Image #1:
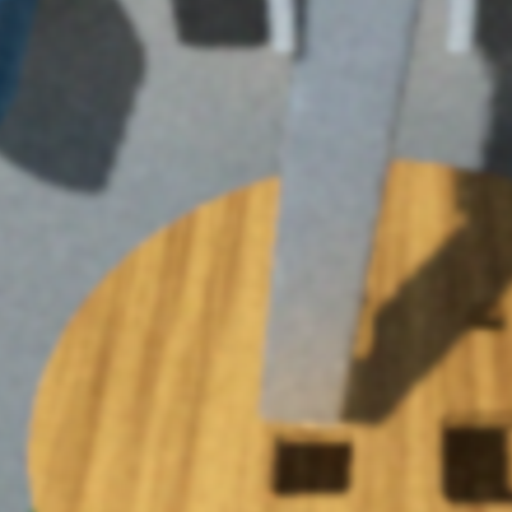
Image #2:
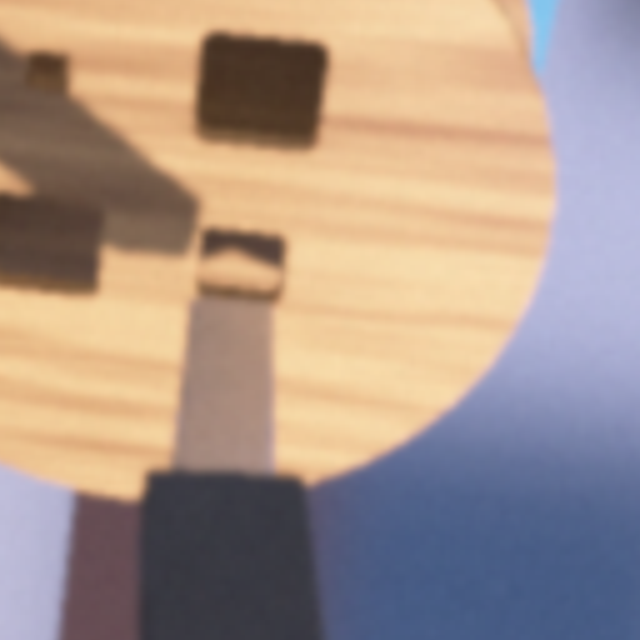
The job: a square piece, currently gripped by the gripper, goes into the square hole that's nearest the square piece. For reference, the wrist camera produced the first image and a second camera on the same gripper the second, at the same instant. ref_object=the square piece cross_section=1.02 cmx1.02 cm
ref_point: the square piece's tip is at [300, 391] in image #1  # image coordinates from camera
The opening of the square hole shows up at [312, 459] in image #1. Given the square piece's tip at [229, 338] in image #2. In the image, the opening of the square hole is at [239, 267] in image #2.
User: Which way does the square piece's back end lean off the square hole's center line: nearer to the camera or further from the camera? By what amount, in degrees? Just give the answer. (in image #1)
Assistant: 3° nearer
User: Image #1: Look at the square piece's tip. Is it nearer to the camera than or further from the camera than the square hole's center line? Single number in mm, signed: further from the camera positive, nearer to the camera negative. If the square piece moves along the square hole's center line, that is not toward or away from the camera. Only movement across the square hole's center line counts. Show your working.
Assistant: Image #1: tip at [300, 391], square hole at [312, 459]
Image #2: tip at [229, 338], square hole at [239, 267]
Let g be the gap along the axis, d the offset away from image #1's camera, and s the offset to the right in image #1
s ≈ 0.1 mm
In image #1 it looks 8.6 mm out along the axis: 0.57 g + 0.82 d = 8.6
In image #2 it looks -0.3 mm across the axis (right is positive): -0.98 d - 0.2 s = -0.3
Solving: g = 14.7 mm, d = 0.3 mm
So: 0.3
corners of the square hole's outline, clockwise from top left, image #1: [275, 427], [353, 426], [351, 493], [269, 494]
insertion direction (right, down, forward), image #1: [0.07, 0.65, 0.76]
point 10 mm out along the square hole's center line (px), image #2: [234, 314]
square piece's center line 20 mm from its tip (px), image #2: [224, 419]
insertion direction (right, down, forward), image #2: [0.14, -0.56, 0.81]
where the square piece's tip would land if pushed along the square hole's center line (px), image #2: [237, 266]
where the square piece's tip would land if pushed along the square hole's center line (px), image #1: [313, 457]
